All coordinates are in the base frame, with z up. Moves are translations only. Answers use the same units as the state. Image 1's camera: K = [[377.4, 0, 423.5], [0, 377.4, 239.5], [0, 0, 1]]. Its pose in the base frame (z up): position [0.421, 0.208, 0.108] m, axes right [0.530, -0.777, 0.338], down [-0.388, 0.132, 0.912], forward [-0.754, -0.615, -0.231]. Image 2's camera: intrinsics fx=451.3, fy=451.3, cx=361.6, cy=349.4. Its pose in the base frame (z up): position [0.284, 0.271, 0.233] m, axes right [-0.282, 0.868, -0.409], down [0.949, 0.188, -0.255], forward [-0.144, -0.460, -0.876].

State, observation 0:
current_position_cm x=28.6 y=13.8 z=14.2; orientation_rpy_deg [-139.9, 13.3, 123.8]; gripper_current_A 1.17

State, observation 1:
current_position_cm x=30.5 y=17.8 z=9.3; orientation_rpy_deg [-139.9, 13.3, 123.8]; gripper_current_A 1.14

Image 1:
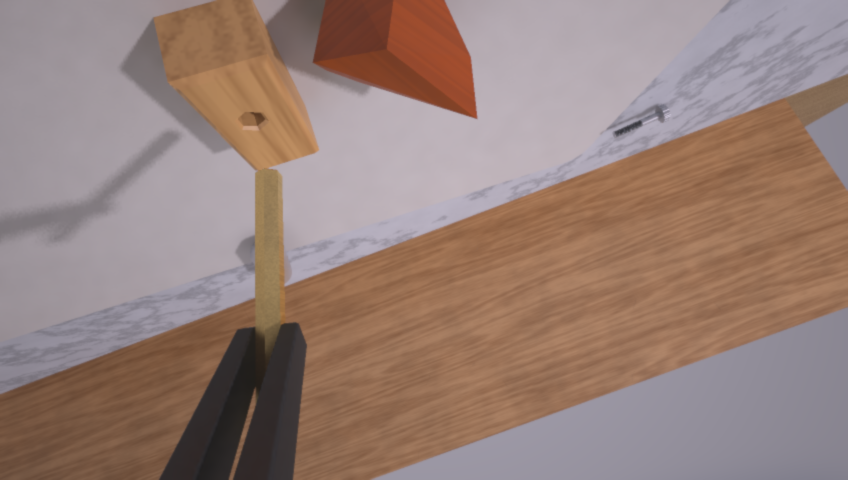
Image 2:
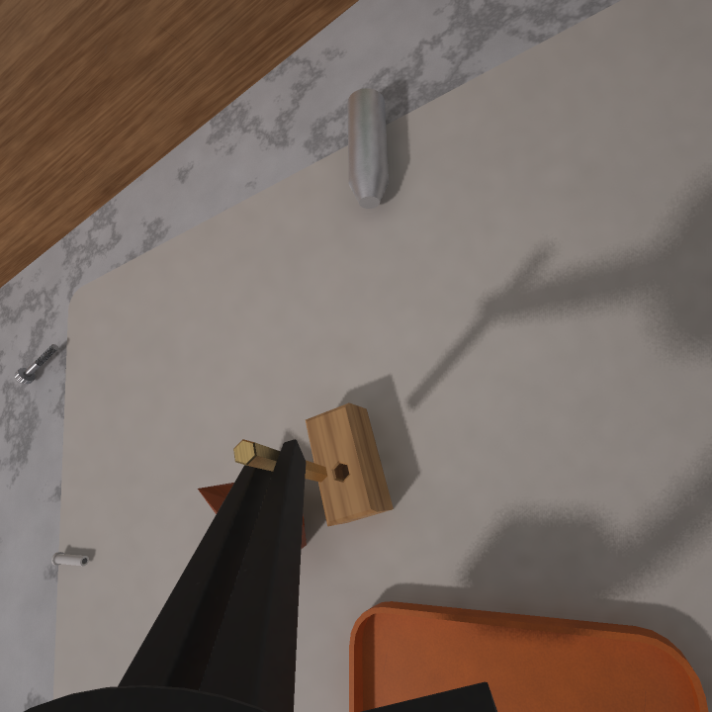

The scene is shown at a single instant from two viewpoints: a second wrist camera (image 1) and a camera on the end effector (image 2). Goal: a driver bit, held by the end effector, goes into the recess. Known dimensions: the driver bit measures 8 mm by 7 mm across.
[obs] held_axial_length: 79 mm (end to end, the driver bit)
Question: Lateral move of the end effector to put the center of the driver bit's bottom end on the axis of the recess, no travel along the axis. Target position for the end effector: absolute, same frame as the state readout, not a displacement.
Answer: x=30.4 y=17.8 z=9.3
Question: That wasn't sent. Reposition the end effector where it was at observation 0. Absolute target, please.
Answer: x=28.6 y=13.8 z=14.2
